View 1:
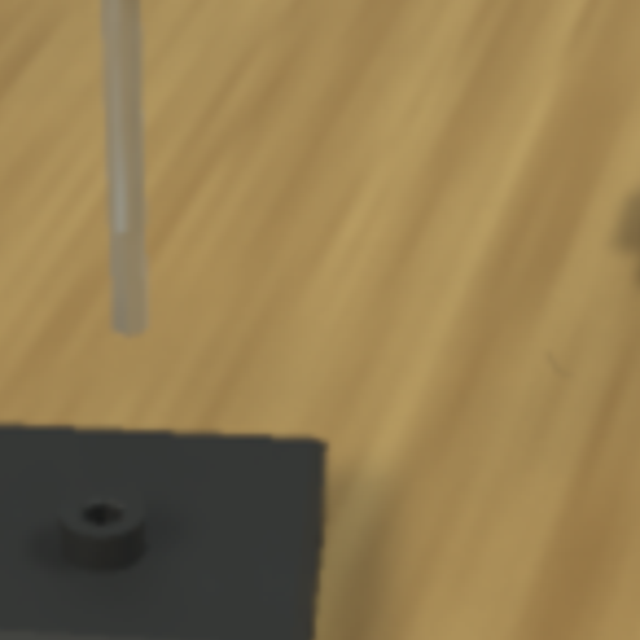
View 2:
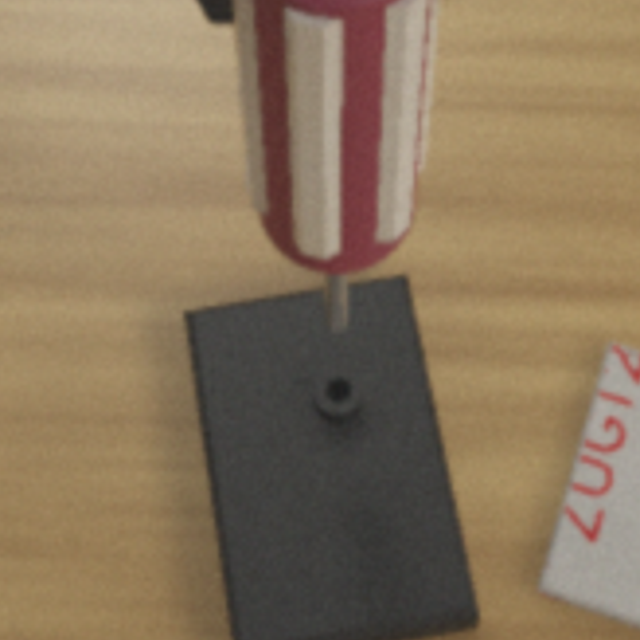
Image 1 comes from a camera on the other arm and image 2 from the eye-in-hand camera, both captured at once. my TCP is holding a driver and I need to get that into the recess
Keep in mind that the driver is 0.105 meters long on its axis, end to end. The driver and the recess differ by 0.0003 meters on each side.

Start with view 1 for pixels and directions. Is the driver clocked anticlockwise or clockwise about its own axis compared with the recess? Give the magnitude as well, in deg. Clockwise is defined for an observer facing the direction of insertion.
Can't tell exactly from this view: somewhere between 10.0° clockwise and 32.0° anticlockwise. I'd look again from closer, or from another side.

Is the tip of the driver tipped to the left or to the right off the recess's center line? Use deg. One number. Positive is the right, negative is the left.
0.0

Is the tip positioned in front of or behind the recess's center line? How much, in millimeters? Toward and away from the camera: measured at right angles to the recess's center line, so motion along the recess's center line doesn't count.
0.6 mm in front
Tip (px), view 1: (130, 328)
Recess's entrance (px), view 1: (102, 512)
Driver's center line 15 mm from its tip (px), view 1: (125, 170)
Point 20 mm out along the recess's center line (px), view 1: (95, 314)
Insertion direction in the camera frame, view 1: [0.09, 0.87, 0.48]
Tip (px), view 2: (336, 322)
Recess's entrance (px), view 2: (338, 390)
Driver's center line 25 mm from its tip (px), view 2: (336, 249)
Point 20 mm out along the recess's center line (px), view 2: (338, 339)
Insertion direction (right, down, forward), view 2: [0.00, 0.52, 0.85]
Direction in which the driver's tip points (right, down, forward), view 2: [0.00, 0.52, 0.85]
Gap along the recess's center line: 18.9 mm
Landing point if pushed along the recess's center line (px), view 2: (336, 371)
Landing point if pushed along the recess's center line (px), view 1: (135, 515)

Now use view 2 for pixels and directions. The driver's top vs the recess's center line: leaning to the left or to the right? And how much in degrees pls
0.0°
